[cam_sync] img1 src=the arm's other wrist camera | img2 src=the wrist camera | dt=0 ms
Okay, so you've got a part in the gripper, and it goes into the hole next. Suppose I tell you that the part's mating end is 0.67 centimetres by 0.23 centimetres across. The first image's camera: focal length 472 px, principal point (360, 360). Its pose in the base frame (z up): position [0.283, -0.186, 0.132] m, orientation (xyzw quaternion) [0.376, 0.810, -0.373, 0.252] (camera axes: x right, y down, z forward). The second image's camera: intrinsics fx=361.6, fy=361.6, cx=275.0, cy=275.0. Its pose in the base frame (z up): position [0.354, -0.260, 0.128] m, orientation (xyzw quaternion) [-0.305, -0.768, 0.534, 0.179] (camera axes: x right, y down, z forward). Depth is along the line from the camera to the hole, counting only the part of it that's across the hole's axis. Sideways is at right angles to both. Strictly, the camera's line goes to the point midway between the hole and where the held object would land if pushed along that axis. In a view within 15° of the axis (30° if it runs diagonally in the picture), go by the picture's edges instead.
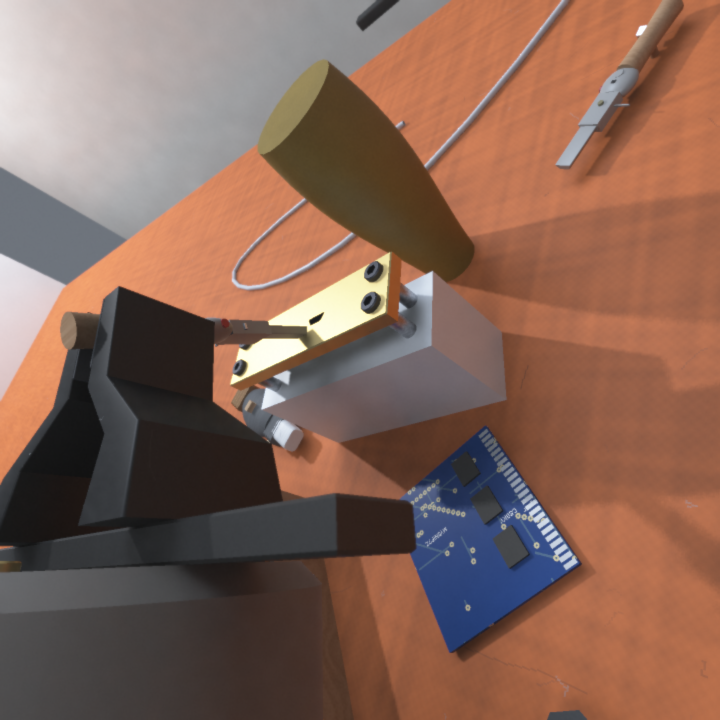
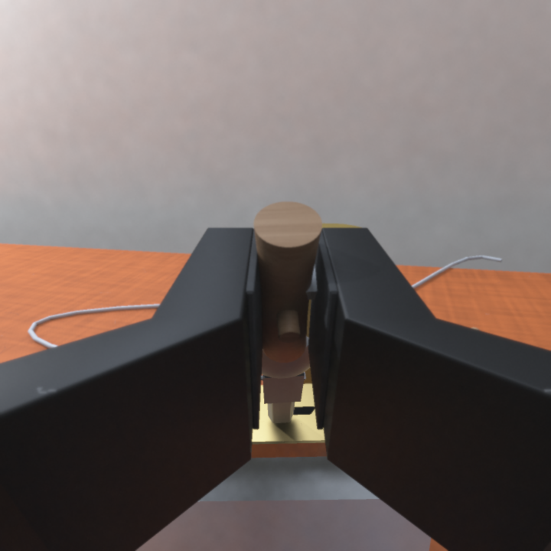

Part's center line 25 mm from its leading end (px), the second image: (282, 378)
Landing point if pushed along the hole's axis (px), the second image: (281, 420)
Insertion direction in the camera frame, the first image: [0.69, 0.41, 0.60]
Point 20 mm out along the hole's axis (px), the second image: (299, 346)
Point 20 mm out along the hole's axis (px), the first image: (264, 287)
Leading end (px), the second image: (281, 418)
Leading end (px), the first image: (301, 333)
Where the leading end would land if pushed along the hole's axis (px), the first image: (303, 334)
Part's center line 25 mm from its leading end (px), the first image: (237, 332)
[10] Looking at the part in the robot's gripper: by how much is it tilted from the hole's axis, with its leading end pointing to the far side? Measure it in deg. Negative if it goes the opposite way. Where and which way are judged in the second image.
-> +29
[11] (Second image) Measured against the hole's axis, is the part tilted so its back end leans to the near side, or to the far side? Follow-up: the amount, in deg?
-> 29 degrees to the near side
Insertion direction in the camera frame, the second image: [0.05, 0.93, 0.37]
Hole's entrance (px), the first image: (315, 319)
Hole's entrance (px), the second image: (301, 410)
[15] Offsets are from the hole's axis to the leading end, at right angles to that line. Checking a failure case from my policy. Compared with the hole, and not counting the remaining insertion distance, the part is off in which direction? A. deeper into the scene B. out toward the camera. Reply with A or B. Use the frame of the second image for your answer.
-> B
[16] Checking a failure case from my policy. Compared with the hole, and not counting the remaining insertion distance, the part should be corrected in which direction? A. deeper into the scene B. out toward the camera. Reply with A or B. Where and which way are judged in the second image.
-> A
